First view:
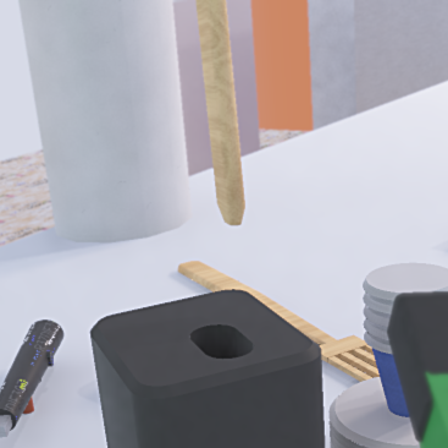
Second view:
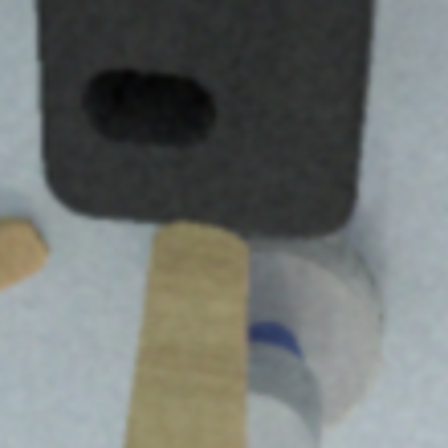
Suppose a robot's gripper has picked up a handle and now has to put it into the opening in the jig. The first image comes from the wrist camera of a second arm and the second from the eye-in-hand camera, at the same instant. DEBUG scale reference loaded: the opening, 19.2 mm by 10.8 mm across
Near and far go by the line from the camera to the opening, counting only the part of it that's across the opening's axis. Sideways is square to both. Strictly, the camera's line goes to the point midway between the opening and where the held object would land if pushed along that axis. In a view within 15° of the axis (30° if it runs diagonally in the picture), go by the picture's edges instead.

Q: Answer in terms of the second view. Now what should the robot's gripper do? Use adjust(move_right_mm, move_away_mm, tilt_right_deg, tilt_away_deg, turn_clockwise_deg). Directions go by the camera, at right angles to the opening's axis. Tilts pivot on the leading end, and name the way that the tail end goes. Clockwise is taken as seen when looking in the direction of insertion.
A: adjust(-13.0, -4.7, -6, 1, -7)
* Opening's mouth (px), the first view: [221, 341]
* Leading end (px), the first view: [232, 223]
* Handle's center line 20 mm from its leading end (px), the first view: [223, 129]
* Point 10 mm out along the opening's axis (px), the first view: [217, 297]
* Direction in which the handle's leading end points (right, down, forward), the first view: [0.12, 0.95, 0.30]
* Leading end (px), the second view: [201, 233]
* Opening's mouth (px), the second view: [149, 108]
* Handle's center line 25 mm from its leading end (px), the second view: [194, 320]
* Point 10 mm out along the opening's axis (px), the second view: [137, 131]
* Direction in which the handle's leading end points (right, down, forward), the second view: [-0.09, -0.56, 0.82]
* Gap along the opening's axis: 22.0 mm
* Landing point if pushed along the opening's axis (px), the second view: [221, 175]
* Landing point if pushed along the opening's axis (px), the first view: [240, 316]

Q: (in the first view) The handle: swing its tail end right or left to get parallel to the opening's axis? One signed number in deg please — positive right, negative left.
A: 1
